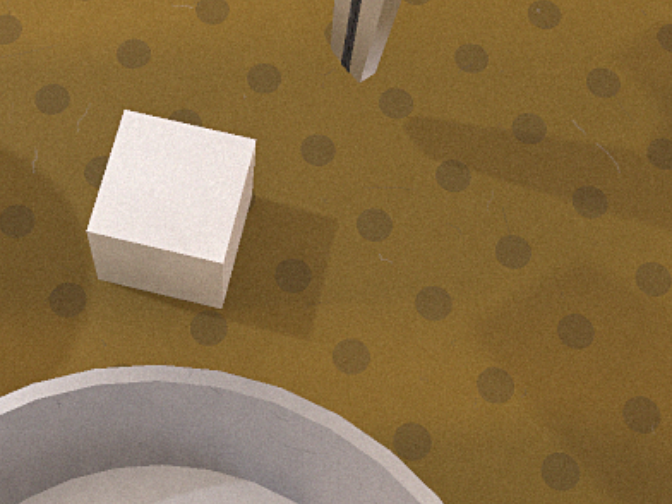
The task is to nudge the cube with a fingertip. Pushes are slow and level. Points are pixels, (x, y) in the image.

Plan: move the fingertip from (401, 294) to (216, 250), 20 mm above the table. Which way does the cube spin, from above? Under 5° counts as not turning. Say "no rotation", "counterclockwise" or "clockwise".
clockwise
